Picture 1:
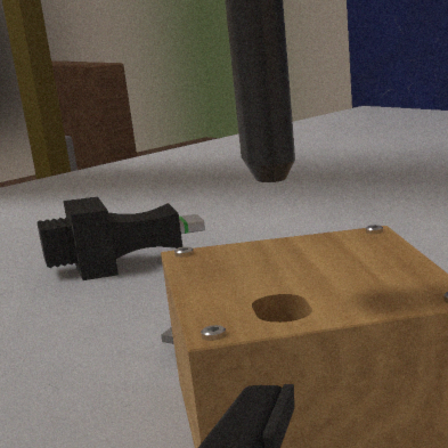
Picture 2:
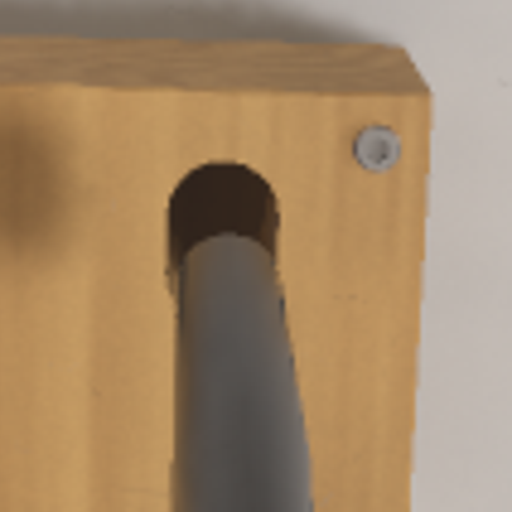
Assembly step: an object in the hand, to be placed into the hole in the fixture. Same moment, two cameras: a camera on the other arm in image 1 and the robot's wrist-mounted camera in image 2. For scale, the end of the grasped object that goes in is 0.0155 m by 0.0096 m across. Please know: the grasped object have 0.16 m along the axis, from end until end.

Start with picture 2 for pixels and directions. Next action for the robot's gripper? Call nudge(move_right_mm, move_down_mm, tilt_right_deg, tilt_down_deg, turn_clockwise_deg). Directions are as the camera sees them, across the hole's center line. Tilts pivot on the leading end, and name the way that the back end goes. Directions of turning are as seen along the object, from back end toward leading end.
nudge(0.0, 0.0, 0, 0, 0)
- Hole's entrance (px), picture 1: x=281, y=307
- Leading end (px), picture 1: x=269, y=177
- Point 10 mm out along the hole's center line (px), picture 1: x=277, y=262
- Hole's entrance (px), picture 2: x=222, y=245
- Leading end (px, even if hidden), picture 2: x=226, y=307
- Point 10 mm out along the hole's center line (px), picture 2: x=223, y=266
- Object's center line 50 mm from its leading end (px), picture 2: x=238, y=465
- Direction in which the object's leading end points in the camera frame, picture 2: [0.01, -0.32, 0.95]
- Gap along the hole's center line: 27.7 mm
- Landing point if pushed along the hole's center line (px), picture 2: x=222, y=245
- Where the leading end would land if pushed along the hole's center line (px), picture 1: x=281, y=307

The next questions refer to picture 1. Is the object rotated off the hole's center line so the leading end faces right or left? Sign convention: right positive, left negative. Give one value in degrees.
0
